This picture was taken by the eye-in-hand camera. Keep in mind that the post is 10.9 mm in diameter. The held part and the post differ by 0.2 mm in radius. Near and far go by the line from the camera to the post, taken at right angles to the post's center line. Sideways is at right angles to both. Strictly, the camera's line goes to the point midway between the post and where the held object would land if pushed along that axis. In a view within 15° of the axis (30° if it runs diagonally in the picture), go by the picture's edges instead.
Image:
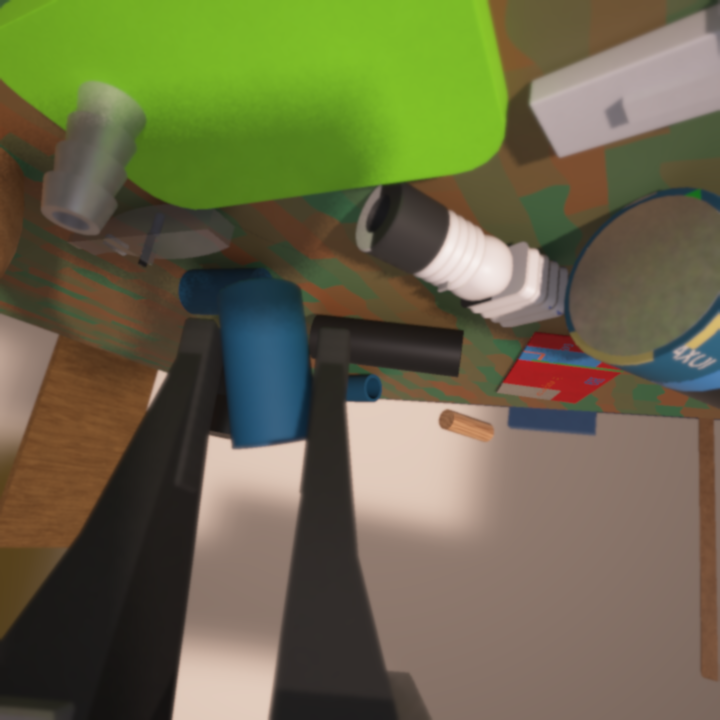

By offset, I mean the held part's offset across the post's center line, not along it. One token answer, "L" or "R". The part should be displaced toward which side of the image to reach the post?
L
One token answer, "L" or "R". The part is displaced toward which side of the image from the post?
R
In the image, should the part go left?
Yes
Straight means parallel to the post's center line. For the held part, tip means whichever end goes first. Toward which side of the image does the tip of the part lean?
Left
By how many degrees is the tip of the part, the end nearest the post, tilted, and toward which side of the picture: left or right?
18.1° to the left
